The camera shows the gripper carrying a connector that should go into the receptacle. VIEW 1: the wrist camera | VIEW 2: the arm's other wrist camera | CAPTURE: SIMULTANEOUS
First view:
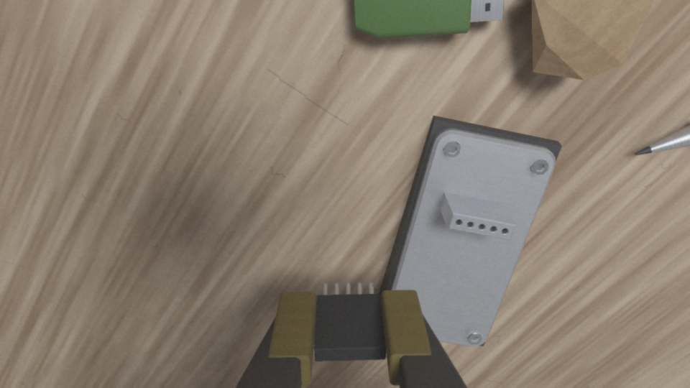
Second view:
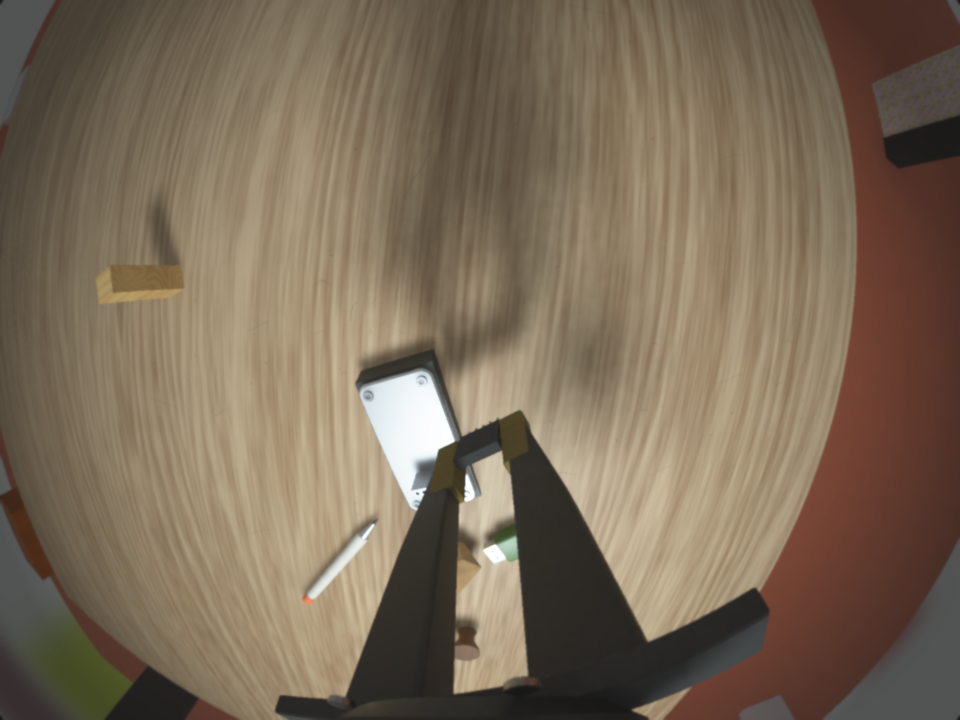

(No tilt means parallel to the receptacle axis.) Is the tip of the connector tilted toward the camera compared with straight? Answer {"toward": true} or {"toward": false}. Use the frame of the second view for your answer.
{"toward": false}

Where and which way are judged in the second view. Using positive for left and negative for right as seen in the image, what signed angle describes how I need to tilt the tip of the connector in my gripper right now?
5°

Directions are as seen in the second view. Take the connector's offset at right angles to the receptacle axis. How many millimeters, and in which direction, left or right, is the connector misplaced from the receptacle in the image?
19.5 mm, right

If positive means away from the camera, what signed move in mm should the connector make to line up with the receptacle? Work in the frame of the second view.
+39.3 mm

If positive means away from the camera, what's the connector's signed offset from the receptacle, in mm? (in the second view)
-39.3 mm

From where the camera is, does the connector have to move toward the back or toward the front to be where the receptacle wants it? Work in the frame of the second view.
back

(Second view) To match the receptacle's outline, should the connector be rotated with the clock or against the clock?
with

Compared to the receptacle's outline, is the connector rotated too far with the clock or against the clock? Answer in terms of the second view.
against

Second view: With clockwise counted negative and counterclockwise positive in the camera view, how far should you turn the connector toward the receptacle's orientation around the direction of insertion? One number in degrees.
-13°
